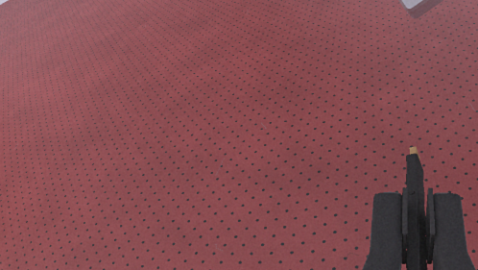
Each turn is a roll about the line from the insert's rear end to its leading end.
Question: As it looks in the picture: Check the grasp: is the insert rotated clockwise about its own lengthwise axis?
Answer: no
